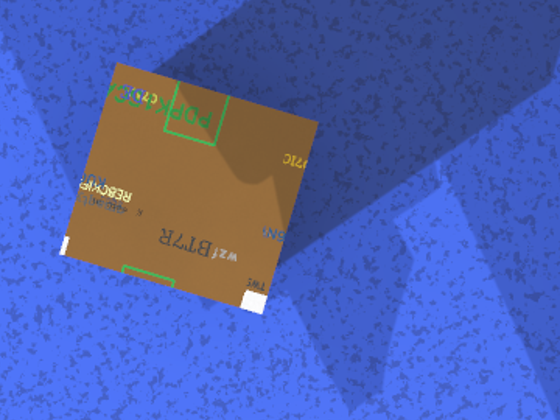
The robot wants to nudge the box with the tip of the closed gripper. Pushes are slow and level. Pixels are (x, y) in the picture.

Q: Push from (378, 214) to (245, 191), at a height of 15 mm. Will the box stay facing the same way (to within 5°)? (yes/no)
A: yes
